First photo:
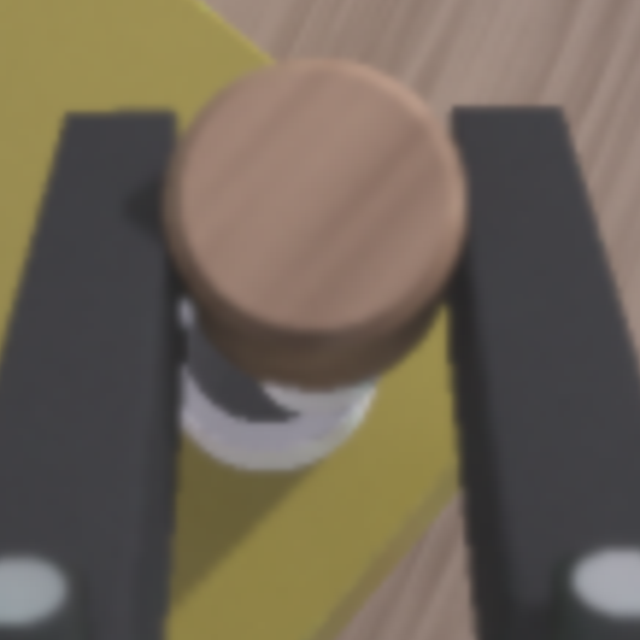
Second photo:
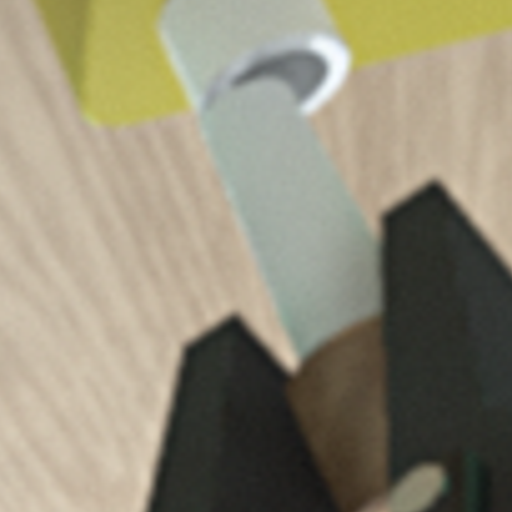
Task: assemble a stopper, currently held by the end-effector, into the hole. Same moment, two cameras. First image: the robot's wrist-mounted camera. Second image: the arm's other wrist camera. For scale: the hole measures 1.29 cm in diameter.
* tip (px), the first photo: (317, 345)
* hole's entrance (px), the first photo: (266, 339)
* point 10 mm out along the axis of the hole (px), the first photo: (263, 316)
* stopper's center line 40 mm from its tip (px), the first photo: (315, 224)
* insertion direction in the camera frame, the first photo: [0.00, 0.27, 0.96]
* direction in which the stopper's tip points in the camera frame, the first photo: [0.00, 0.29, 0.96]
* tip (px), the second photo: (245, 108)
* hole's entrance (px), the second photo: (275, 88)
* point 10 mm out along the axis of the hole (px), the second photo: (313, 164)
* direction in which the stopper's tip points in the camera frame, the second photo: [-0.42, -0.82, 0.39]
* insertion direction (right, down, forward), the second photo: [-0.41, -0.82, 0.41]
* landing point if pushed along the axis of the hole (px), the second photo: (244, 107)
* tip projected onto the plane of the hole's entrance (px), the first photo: (317, 346)
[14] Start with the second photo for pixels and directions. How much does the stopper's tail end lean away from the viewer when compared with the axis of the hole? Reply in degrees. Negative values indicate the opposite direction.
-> 1.1
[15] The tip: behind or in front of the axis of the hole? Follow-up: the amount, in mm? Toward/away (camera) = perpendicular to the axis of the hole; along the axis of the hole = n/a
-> behind, 1 mm
